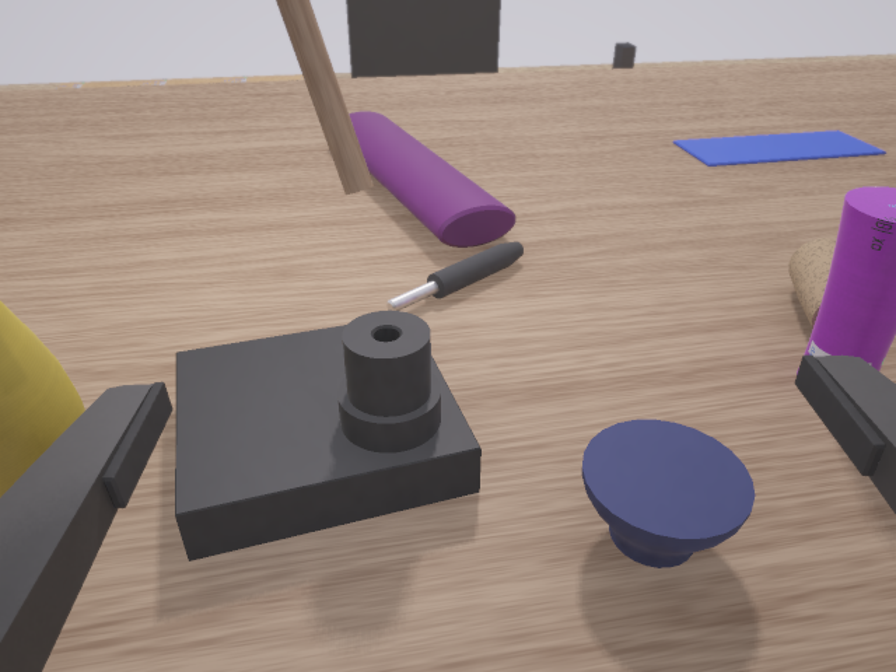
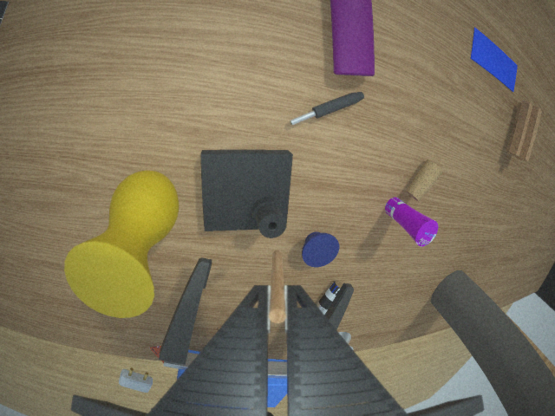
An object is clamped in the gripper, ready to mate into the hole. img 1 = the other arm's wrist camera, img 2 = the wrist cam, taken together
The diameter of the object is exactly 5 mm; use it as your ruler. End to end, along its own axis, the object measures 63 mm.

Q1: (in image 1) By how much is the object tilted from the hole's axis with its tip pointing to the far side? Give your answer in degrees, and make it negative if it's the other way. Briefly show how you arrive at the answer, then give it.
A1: If it were straight, the object would be seen about 69° from end-on
It's seen about 85° from end-on
Its back end leans 85 - 69 = 16° to the far side, so its tip points to the near side
So: -16

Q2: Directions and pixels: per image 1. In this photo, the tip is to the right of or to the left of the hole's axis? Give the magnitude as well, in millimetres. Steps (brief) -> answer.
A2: Tip at (359, 190), hole at (386, 333)
Gap along the axis ≈ 29.4 mm
Pushed straight in, it lands at (369, 336)
Its miss has a component of 17.1 px left
Scale that way ≈ 5.24 px/mm
Offset = 17.1 / 5.24 = 3.3 mm
So: 3.3 mm left

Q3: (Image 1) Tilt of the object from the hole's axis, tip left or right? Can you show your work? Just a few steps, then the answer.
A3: Tip at (359, 190)
20 mm back along its center line: (316, 67)
If it were straight, that would be at (351, 64)
The difference has a component of 36.0 px left
At about 6.52 px/mm, that's 36.0 / 6.52 = 5.5 mm
Its back end leans asin(5.5 / 20) = 16° that way, so its tip points right
So: right
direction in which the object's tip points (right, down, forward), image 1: [0.30, 0.90, 0.32]
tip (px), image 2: (277, 254)
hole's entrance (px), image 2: (272, 226)
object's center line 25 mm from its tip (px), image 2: (277, 271)
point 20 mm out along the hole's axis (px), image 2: (279, 244)
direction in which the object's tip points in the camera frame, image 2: [0.00, -0.11, 0.99]
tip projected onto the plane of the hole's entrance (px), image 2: (267, 226)

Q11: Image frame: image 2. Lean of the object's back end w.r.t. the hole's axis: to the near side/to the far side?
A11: near side

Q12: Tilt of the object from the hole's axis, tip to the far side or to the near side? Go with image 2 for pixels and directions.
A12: far side

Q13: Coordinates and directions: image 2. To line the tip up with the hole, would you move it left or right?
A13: right

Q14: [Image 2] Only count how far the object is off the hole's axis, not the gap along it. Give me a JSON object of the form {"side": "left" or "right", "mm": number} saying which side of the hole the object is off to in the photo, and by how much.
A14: {"side": "left", "mm": 3.2}

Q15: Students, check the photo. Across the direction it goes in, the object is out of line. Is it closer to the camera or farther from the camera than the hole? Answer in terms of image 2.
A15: Closer
